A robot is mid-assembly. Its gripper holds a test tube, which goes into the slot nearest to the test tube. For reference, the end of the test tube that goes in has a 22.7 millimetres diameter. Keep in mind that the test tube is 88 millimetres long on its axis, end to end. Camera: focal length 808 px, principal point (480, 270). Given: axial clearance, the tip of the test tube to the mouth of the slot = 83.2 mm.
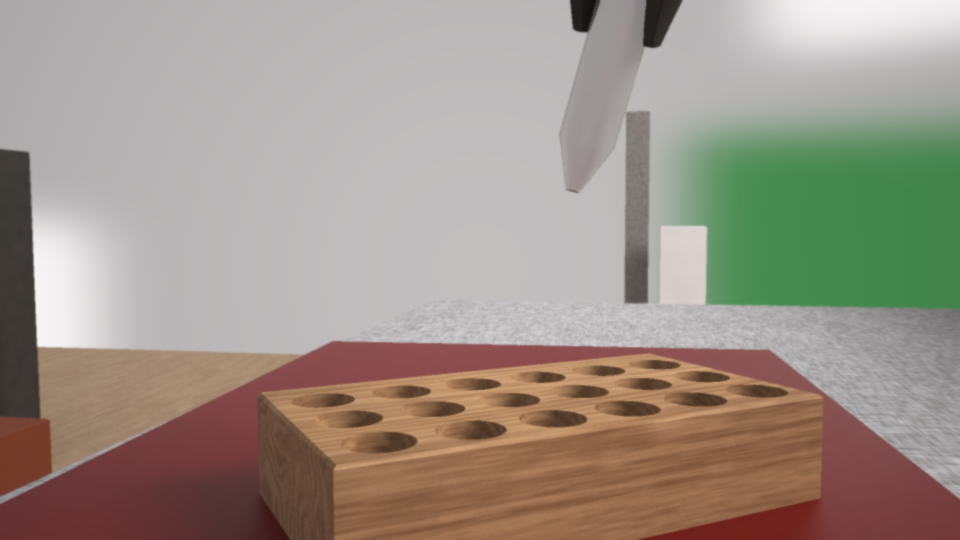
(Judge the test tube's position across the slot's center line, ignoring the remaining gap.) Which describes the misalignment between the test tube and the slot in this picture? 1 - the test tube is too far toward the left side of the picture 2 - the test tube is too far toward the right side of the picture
1

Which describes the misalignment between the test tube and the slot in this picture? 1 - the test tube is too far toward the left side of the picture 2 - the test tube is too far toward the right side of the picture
1

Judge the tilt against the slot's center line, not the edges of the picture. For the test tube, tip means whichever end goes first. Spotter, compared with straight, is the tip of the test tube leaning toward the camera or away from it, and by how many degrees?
Away from the camera, 8°

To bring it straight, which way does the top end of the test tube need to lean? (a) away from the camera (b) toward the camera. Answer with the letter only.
a

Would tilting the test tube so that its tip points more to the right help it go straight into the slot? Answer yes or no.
yes

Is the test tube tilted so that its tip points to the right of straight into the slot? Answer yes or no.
no

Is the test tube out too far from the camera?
No

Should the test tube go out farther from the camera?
Yes
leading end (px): (572, 191)
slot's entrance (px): (578, 391)
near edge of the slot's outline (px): (578, 398)
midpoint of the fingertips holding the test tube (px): (615, 39)
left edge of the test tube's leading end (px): (565, 189)
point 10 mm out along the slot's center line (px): (578, 367)
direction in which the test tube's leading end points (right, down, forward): [-0.25, 0.94, 0.24]
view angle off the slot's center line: 78°
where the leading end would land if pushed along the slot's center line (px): (571, 395)
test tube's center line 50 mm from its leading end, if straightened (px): (573, 64)
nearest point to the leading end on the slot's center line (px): (579, 191)
